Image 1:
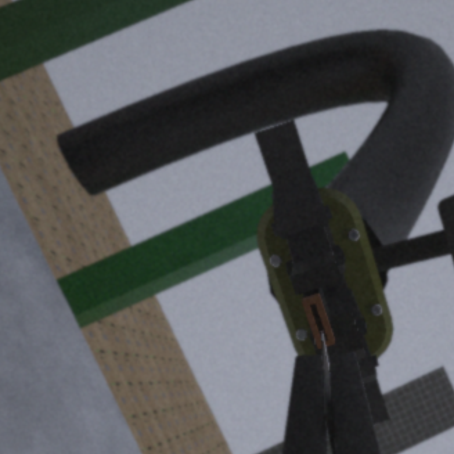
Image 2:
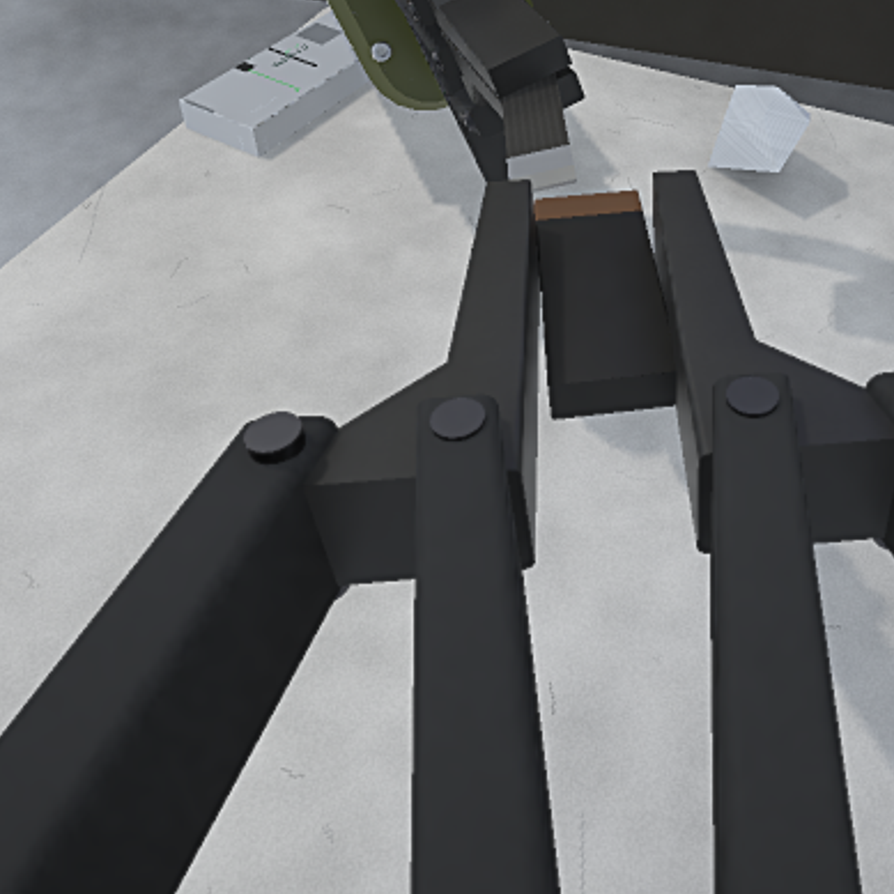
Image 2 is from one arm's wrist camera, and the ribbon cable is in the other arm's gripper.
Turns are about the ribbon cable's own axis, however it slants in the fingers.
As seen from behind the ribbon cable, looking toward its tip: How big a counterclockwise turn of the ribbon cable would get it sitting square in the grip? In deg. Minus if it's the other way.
-7
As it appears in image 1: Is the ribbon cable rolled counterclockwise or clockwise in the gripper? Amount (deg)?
7° counterclockwise
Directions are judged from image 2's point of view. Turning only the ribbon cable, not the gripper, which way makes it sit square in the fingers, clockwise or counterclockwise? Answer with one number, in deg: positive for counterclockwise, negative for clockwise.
7
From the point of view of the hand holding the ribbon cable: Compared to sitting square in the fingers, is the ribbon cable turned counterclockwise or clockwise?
Counterclockwise
